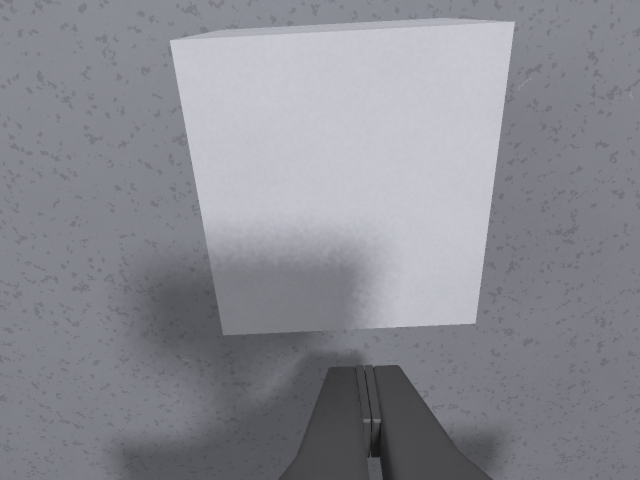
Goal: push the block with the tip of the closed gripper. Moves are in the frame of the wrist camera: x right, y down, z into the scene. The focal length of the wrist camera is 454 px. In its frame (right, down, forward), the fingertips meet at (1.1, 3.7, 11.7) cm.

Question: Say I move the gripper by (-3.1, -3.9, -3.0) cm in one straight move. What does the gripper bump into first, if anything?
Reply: The block

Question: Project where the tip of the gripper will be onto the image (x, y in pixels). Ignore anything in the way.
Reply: (220, 227)
